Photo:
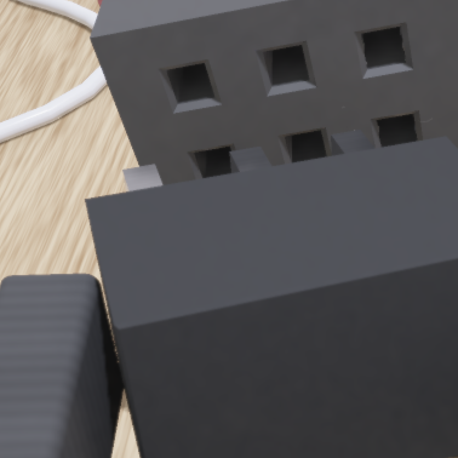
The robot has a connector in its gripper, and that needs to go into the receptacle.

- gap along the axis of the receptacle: 13.7 mm
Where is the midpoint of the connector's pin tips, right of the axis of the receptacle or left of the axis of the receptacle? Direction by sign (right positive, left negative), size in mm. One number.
-5.4
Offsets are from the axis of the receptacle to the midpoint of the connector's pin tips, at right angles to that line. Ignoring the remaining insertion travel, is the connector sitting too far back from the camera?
Yes.
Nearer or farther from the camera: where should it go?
nearer
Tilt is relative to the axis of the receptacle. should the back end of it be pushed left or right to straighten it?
left
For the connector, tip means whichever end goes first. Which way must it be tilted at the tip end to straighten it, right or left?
right
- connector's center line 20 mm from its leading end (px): [298, 304]
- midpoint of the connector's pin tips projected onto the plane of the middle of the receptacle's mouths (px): [253, 145]
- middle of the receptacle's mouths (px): [296, 111]
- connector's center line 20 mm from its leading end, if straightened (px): [244, 324]
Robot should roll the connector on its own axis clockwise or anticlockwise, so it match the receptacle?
anticlockwise
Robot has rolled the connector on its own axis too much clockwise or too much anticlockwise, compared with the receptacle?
clockwise
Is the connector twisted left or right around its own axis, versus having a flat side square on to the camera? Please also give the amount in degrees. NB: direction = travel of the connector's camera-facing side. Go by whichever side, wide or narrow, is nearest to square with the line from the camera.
right, 19°
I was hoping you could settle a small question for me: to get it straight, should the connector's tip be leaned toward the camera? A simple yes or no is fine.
Yes
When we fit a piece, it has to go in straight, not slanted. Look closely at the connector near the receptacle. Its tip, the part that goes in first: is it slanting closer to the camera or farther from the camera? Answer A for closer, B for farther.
B
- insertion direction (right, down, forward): [-0.04, -0.67, 0.74]
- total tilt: 17°
